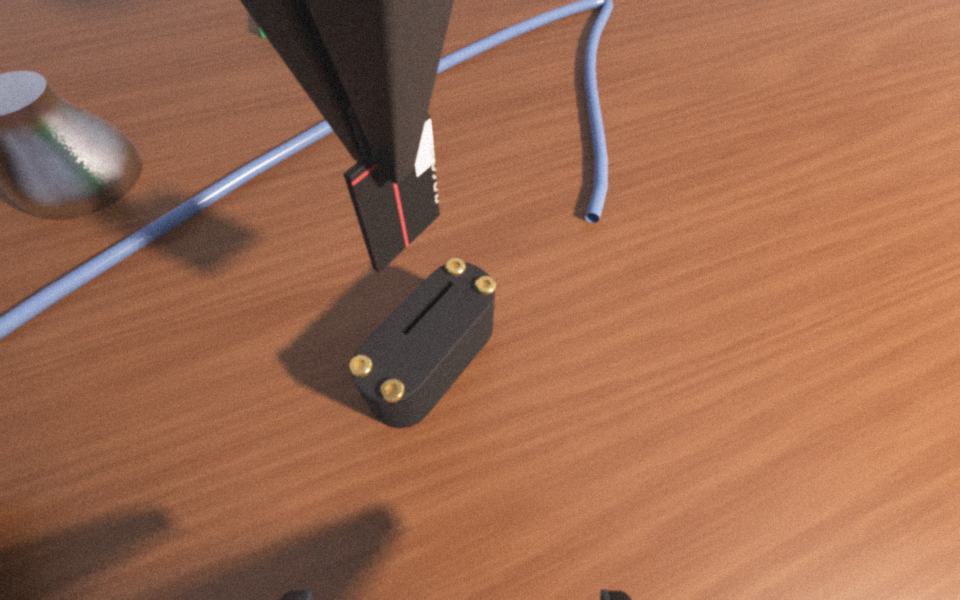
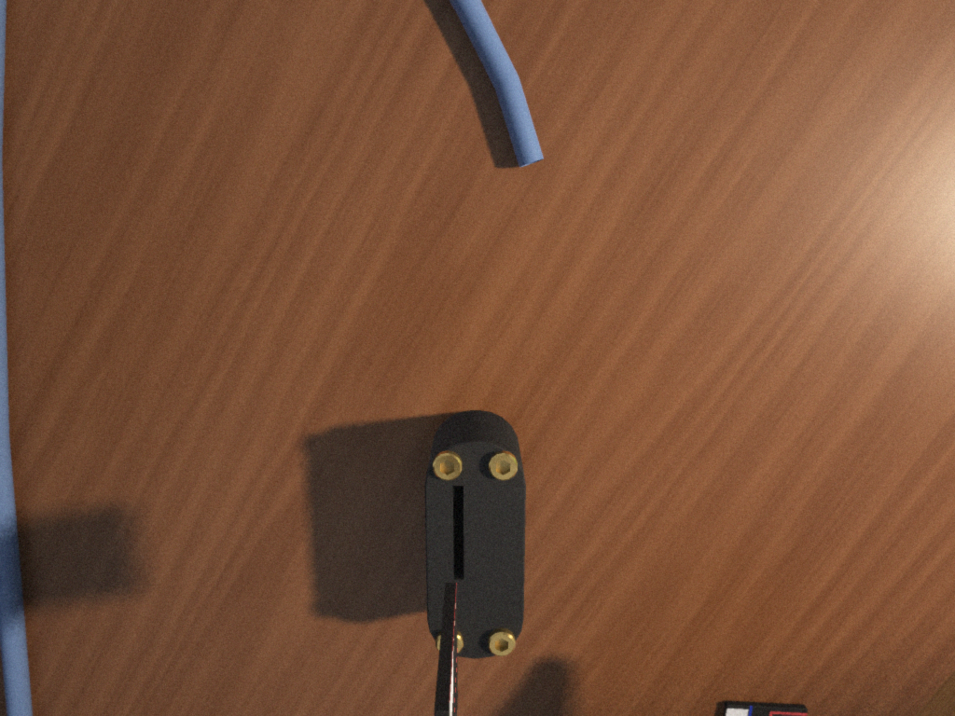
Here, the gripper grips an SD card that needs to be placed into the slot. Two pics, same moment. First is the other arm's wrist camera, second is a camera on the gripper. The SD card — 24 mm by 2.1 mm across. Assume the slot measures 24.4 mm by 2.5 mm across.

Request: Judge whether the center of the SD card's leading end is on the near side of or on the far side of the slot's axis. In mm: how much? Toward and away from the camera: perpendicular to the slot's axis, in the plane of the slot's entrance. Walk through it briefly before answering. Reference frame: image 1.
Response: Image 1: leading end at (407, 241), slot at (428, 306)
Image 2: leading end at (451, 640), slot at (458, 533)
Let g be the gap along the axis, d the offset away from image 1's camera, and s the offset to the right in image 1
s ≈ -2.5 mm
In image 1 it looks 17.6 mm out along the axis: 0.53 g + 0.85 d + 0.01 s = 17.6
In image 2 it looks 19.3 mm out along the axis: 0.46 g - 0.54 d - 0.7 s = 19.3
Solving: g = 36.1 mm, d = -1.8 mm
Answer: 1.8 mm to the near side
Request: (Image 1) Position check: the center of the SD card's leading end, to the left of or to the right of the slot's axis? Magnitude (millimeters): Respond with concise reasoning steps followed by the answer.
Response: Leading end at (407, 241), slot at (428, 306)
Gap along the axis ≈ 36.2 mm
Pushed straight in, it lands at (421, 312)
Its miss has a component of 7.5 px left
Scale that way ≈ 3.08 px/mm
Offset = 7.5 / 3.08 = 2.4 mm
Answer: 2.4 mm left
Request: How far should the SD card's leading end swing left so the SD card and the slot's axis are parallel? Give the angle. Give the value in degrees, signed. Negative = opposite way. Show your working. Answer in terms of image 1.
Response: Leading end at (407, 241)
20 mm back along its center line: (397, 185)
If it were straight, that would be at (397, 185)
The difference has a component of 0.0 px left
At about 4.46 px/mm, that's 0.0 / 4.46 = 0.0 mm
Its tail end leans asin(0.0 / 20) = 0° that way
Answer: 0
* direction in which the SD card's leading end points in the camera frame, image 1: [0.00, 0.53, 0.85]
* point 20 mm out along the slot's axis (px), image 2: (455, 578)
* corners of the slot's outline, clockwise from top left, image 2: (452, 485), (463, 485), (463, 579), (453, 579)
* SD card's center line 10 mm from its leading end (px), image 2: (449, 677)
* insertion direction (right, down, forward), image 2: [0.00, -0.21, 0.98]
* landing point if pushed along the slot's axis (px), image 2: (457, 545)
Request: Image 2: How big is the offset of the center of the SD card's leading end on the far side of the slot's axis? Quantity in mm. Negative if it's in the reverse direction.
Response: 3.0
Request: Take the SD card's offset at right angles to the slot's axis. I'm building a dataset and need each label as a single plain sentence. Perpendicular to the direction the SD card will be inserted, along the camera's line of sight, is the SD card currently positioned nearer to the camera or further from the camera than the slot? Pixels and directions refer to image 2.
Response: It is positioned further from the camera.
